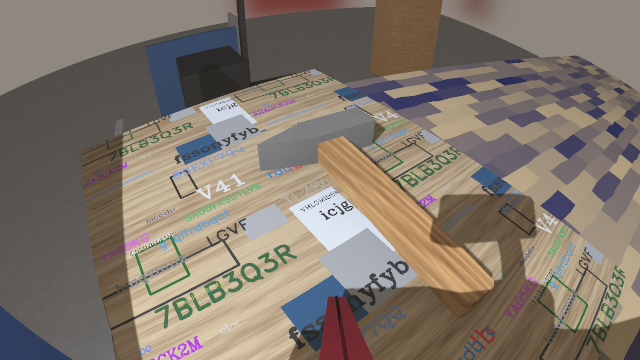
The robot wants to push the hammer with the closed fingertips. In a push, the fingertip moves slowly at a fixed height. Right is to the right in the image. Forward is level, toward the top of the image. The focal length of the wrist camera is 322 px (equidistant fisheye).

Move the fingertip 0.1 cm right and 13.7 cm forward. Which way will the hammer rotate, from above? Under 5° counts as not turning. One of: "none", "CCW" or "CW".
CCW
